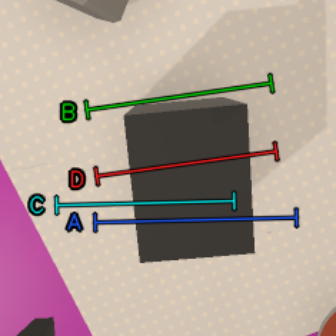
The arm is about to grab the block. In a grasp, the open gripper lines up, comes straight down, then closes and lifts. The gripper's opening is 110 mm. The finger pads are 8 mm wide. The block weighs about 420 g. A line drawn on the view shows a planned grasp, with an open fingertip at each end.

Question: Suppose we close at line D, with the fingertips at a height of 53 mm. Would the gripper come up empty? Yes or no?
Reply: No
